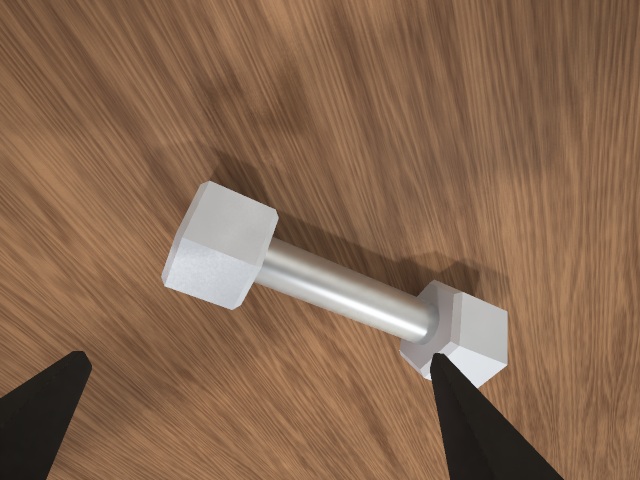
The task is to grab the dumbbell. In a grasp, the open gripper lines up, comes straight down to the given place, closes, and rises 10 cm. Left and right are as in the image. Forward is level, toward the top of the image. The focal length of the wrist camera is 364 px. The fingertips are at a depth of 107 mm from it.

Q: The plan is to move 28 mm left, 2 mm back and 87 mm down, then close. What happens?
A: It swings in the fingers, since they grip too far from its center of mass.

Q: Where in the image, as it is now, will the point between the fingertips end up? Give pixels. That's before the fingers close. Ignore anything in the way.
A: (230, 215)

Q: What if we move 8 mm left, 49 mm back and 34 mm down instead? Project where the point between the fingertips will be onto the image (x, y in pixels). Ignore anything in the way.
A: (262, 365)

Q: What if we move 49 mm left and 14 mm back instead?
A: (107, 387)

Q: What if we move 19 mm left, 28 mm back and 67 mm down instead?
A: (246, 282)
